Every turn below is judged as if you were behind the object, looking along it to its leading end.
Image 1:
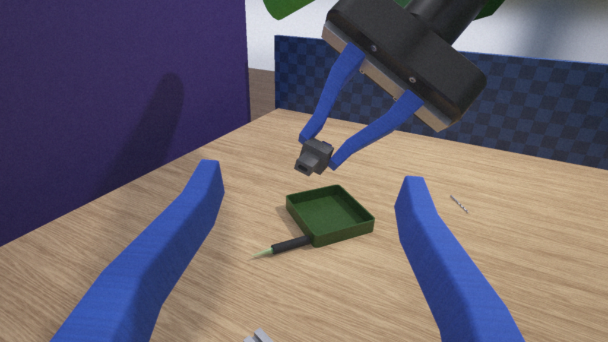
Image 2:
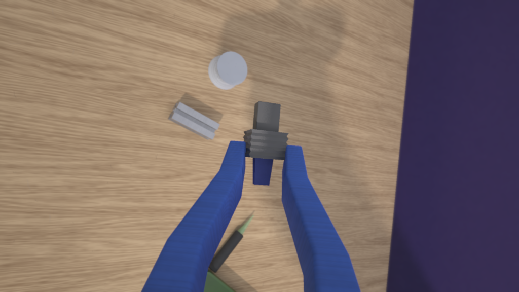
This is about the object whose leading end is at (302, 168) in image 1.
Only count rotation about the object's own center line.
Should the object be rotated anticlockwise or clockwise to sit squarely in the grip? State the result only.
anticlockwise
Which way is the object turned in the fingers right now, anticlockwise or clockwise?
clockwise
